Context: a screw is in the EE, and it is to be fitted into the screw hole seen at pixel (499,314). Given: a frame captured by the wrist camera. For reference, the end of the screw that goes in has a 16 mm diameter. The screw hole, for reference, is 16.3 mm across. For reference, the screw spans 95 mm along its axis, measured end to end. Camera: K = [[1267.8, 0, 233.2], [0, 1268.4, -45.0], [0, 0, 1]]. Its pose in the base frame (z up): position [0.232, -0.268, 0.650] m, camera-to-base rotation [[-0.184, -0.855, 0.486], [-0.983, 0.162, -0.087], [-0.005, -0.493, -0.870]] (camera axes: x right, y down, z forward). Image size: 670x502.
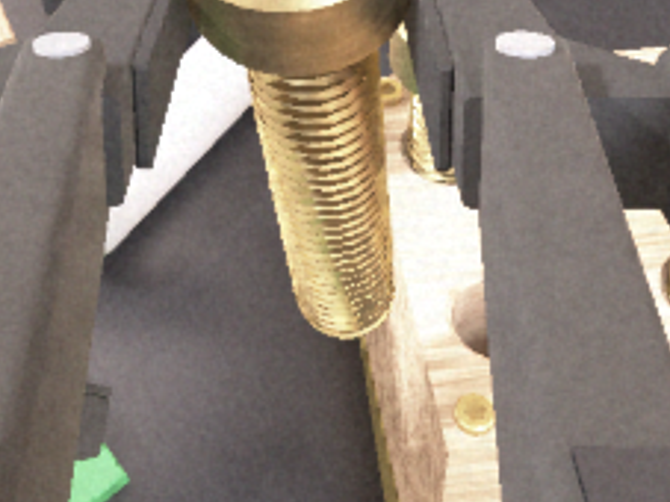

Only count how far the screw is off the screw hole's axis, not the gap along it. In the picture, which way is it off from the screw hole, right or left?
left

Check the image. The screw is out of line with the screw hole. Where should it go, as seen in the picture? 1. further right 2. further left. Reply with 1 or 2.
1

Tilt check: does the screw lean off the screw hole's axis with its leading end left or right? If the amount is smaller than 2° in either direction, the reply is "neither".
Right

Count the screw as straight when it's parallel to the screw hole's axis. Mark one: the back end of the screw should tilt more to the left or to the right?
right

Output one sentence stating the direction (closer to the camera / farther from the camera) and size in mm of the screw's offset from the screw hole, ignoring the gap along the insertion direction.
The screw is 13.4 mm closer to the camera.

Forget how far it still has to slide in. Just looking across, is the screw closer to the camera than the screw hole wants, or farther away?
closer

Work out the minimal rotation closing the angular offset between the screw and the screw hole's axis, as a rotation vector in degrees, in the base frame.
[7, 10, -2]

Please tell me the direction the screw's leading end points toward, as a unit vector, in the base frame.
[-0.17, -0.09, -0.98]

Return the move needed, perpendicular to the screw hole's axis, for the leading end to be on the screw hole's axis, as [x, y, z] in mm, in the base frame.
[3.1, -28.3, -1.9]

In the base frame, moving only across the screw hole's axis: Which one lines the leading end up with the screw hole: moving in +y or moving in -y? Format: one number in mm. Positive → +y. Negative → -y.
-28.3

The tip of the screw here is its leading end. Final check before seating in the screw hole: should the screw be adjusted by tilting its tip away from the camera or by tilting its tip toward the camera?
It should be adjusted by tilting its tip 12° toward the camera.

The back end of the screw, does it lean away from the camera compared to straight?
No
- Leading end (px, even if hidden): (345, 292)
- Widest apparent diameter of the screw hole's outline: 97 px
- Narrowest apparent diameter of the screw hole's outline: 78 px
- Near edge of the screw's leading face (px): (340, 336)
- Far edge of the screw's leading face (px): (350, 250)
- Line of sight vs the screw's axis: 24°
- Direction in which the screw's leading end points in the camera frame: [0.13, 0.62, 0.78]
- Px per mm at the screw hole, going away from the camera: 4.9
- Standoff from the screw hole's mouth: 19.5 mm
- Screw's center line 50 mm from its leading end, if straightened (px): (350, 68)
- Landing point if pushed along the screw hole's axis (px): (344, 361)
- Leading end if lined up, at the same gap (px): (510, 244)
